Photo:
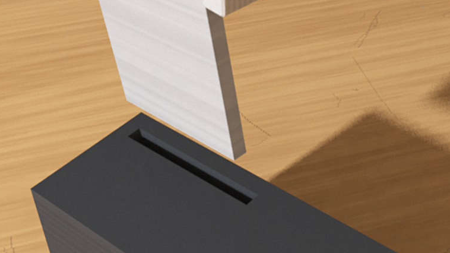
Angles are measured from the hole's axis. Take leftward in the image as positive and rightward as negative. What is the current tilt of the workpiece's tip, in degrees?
-6°

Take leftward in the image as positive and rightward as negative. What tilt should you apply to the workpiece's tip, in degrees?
6°

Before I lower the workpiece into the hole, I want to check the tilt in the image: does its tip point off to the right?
Yes

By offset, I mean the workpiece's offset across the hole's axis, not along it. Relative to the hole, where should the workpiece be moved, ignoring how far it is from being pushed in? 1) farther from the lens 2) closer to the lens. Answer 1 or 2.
1

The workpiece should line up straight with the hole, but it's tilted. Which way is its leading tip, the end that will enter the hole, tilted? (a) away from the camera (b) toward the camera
b

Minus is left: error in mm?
-0.8 mm

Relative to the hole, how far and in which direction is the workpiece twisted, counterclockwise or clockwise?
It's twisted 7° clockwise.
